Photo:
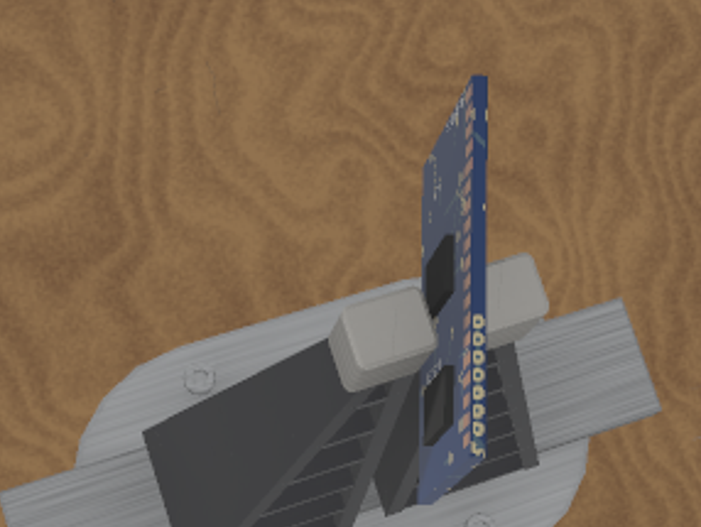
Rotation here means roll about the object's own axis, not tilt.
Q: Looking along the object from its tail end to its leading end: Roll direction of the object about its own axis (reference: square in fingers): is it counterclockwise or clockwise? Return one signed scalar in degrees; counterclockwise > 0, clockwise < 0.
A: 19
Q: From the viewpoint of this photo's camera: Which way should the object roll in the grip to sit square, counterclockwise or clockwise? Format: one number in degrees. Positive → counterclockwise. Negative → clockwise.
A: 19
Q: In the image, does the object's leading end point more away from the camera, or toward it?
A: Toward
